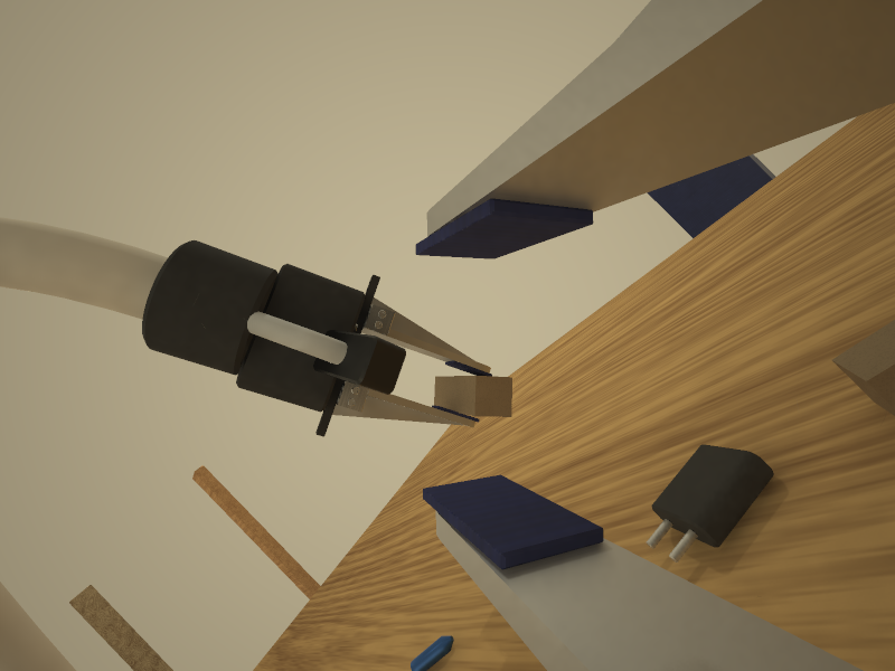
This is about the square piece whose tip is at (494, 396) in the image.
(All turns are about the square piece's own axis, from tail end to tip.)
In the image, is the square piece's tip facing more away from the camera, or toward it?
toward

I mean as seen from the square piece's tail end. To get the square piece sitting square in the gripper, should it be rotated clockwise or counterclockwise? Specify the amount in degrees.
15.5° counterclockwise

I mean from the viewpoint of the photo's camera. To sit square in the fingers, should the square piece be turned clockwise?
yes

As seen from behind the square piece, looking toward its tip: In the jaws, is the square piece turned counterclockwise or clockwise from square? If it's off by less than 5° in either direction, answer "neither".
clockwise
